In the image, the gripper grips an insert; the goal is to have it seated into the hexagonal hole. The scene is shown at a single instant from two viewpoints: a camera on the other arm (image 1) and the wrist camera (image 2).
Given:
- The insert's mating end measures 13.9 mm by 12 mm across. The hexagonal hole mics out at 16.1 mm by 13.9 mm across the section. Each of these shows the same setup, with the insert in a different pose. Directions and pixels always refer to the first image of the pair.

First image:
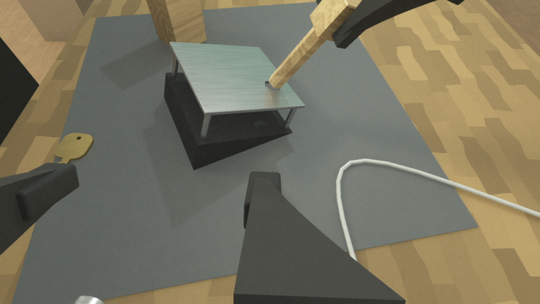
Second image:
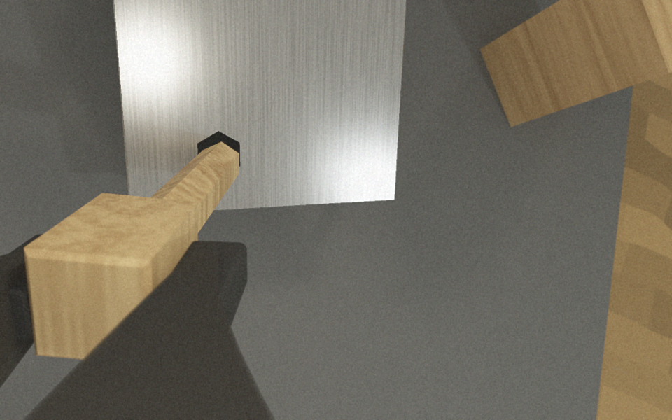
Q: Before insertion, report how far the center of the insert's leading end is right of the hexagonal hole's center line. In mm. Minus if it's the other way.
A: 1.1

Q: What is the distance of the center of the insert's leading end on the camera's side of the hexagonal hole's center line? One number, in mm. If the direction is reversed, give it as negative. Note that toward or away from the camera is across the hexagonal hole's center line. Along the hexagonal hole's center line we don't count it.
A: -1.4

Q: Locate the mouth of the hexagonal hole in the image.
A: (272, 85)

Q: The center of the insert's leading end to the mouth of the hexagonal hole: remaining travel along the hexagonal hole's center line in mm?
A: 2.5 mm

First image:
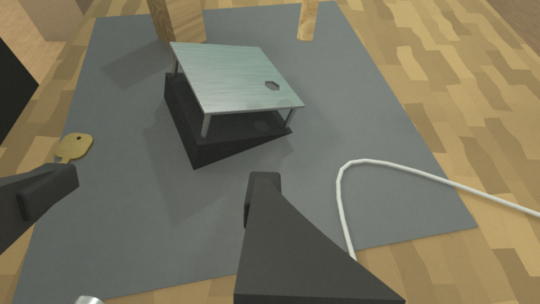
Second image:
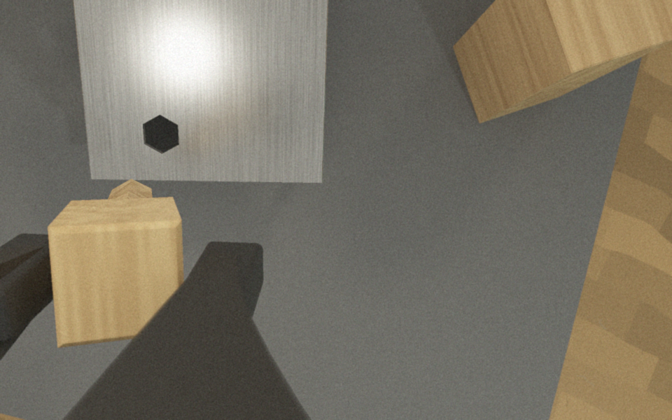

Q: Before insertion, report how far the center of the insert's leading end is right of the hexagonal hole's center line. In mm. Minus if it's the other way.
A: 10.7

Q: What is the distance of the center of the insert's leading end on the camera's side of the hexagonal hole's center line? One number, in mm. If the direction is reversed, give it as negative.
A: -9.8

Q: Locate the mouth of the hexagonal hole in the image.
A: (272, 85)

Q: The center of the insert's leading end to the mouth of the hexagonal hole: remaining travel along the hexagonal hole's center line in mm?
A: 45.7 mm

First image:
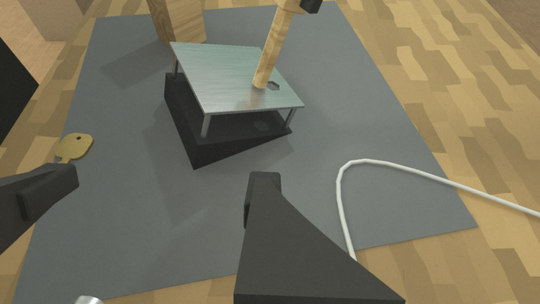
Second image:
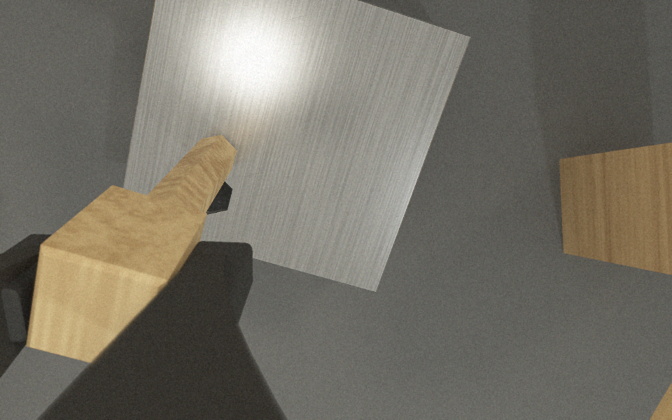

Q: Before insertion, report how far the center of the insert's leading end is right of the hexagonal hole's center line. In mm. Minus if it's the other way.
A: -11.3

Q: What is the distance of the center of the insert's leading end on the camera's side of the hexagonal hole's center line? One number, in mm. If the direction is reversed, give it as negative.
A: 9.8

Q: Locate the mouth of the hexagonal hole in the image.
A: (272, 85)

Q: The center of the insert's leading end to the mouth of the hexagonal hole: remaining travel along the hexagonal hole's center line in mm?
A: 1.5 mm

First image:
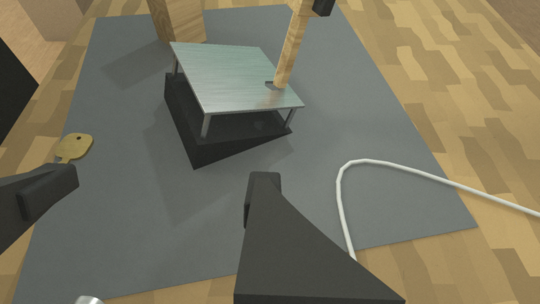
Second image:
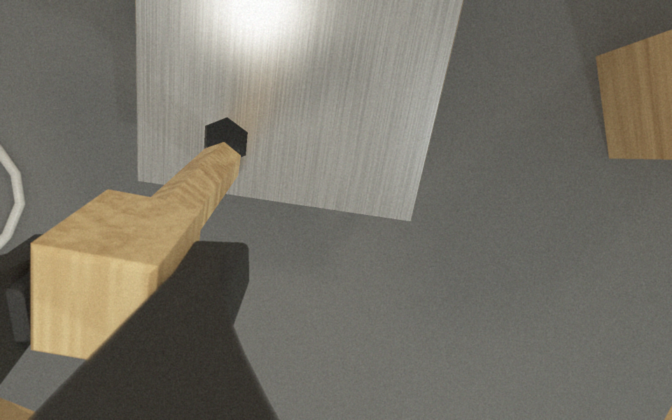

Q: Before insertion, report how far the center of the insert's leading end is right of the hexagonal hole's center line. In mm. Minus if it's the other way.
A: 5.6

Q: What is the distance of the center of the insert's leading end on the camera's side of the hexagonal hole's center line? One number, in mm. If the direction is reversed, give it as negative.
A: -4.1

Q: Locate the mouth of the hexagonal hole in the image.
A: (272, 85)

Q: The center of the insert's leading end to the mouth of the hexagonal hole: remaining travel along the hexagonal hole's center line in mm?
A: 1.3 mm

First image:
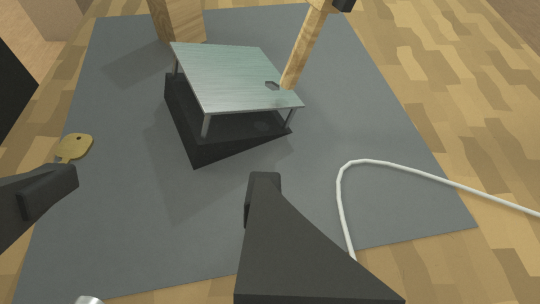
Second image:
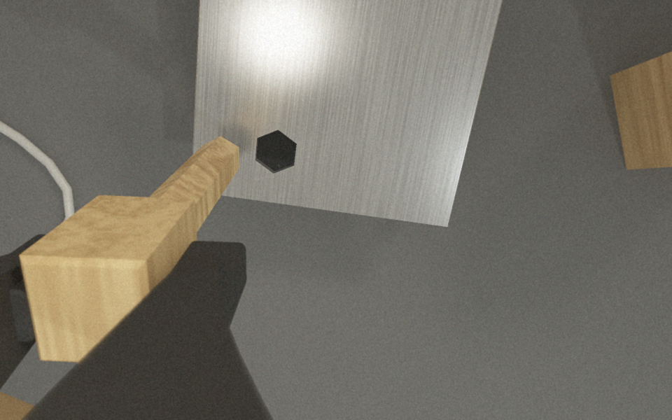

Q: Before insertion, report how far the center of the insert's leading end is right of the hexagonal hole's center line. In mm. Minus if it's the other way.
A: 11.5

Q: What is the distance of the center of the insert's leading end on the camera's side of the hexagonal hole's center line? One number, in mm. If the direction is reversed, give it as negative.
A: 11.9

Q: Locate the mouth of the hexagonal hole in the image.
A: (272, 85)

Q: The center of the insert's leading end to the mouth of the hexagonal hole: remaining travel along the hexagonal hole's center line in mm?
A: 11.6 mm
